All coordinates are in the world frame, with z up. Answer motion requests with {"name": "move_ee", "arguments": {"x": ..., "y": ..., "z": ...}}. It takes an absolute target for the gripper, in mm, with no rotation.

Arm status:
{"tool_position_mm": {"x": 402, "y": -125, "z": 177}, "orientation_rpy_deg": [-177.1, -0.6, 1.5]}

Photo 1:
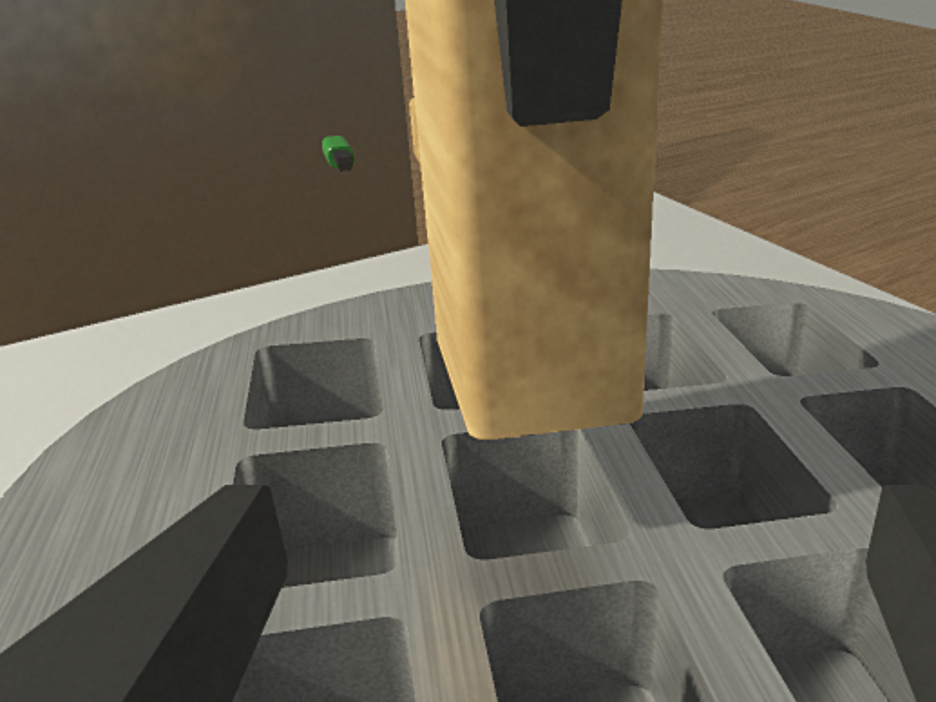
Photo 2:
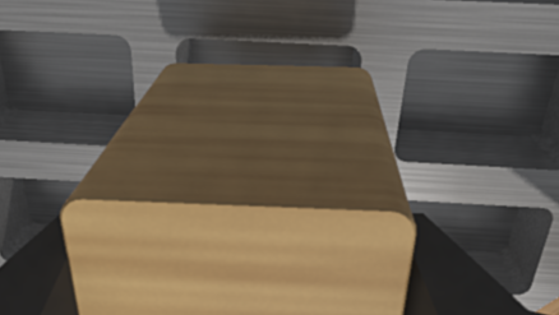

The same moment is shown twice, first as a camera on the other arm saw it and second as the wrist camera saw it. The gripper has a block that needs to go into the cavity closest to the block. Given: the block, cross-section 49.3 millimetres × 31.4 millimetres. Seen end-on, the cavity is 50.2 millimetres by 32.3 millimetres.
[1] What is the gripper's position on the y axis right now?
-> -125 mm
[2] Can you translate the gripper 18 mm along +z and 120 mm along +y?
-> {"name": "move_ee", "arguments": {"x": 402, "y": -5, "z": 195}}
